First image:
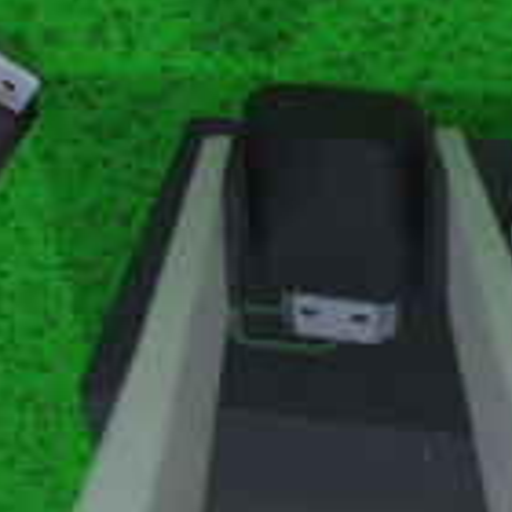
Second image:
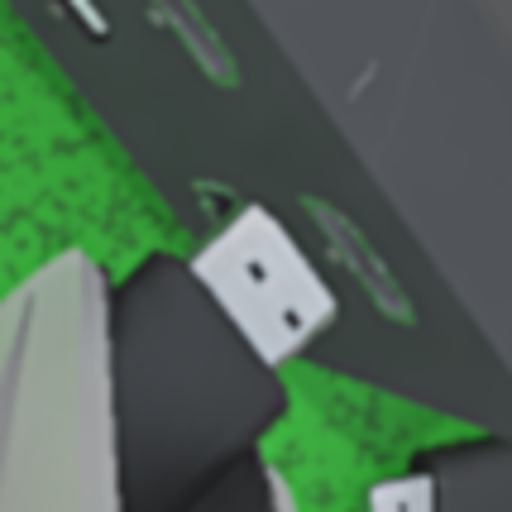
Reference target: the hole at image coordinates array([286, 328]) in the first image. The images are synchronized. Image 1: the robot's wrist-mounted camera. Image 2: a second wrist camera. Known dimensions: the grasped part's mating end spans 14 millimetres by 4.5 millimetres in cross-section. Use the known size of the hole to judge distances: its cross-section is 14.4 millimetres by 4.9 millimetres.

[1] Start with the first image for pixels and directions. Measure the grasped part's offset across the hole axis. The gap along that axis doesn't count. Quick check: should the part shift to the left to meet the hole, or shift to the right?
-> It should shift to the left.
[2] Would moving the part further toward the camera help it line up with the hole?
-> No
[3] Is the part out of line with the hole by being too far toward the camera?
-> Yes
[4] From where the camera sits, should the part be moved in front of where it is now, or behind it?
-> behind
